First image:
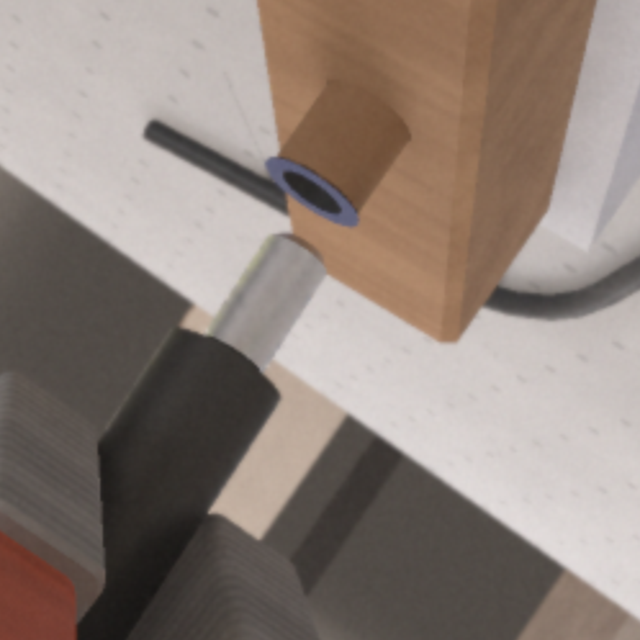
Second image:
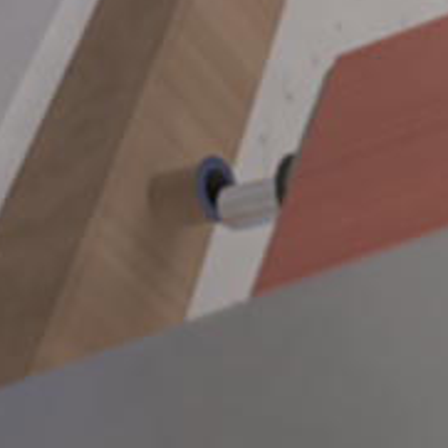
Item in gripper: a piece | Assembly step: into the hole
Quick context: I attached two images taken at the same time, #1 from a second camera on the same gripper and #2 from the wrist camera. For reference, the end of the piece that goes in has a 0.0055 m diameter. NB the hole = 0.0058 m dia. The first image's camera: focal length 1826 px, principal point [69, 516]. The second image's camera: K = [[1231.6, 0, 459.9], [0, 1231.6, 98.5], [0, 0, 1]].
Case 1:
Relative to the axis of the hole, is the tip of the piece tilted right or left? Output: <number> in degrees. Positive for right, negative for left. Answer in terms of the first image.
-2

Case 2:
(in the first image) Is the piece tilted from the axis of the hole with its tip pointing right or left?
left

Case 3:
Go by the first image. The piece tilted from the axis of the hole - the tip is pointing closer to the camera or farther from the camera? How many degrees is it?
farther, 2 degrees

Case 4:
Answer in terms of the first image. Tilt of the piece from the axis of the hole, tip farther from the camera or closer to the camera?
farther

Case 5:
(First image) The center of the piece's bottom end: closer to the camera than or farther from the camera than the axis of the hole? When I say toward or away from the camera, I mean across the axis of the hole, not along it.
closer
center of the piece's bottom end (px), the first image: [302, 247]
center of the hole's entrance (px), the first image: [312, 192]
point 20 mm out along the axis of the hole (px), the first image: [173, 390]
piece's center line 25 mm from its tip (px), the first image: [126, 517]
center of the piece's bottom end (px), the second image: [227, 209]
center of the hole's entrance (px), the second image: [217, 189]
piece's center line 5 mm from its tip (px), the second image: [259, 202]
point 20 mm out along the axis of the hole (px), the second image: [348, 159]
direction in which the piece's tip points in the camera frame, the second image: [-0.87, 0.22, 0.44]
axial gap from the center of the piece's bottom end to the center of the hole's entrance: 6 mm
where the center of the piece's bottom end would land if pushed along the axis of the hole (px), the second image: [184, 219]
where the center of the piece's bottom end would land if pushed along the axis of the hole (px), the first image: [349, 180]
